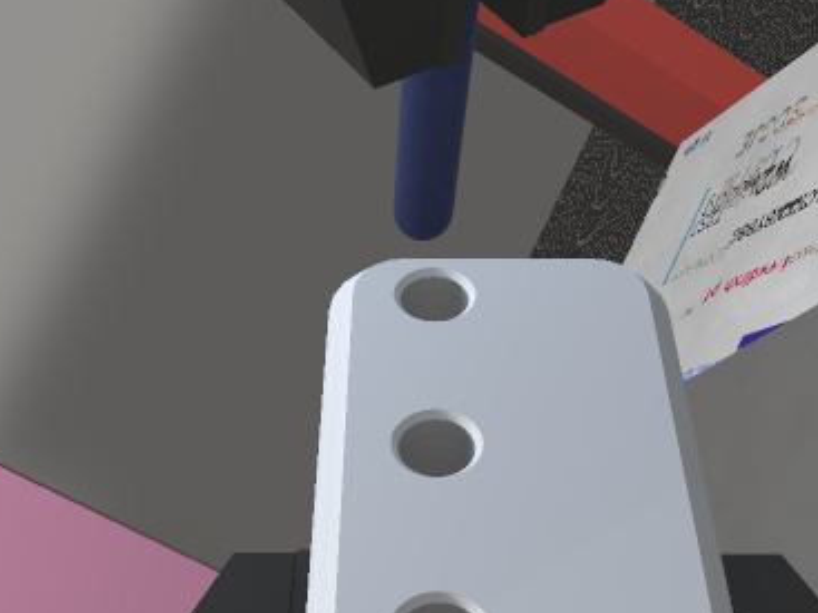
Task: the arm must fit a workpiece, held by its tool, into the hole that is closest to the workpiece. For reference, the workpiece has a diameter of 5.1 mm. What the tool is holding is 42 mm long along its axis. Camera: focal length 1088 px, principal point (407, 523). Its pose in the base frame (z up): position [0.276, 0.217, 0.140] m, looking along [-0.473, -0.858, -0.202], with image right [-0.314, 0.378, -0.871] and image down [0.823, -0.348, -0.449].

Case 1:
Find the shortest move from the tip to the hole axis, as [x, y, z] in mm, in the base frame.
[-0.7, 0.4, -1.1]
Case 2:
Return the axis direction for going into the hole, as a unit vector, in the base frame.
[0.13, -0.89, -0.44]
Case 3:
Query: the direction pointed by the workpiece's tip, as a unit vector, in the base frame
[0.07, -0.93, -0.36]
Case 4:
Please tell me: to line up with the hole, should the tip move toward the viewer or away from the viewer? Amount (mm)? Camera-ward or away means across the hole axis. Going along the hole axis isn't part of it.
0.3 mm away
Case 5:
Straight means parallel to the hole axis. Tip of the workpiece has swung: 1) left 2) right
1
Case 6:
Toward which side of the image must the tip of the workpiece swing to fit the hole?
Right
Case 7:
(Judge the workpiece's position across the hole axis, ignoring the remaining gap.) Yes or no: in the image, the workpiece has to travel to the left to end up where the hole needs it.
No
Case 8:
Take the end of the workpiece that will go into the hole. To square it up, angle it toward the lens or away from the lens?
Toward the lens
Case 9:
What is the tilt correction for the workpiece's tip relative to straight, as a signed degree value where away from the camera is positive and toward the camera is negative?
-4.9°
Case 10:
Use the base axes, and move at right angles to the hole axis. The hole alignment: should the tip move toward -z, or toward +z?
-z
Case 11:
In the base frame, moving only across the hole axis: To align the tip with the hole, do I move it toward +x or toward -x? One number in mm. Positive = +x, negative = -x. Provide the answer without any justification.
-0.7
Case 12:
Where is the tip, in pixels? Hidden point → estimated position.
(421, 232)
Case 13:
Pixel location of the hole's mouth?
(434, 293)
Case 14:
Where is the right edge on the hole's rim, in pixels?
(469, 294)
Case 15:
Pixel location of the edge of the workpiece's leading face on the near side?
(420, 242)
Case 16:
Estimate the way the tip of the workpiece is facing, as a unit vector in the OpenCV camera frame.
[-0.06, 0.54, 0.84]
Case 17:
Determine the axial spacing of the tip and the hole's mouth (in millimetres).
6.9
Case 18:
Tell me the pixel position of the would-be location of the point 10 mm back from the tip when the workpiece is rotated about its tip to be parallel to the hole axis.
(421, 126)
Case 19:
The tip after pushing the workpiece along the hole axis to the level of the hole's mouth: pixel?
(420, 295)
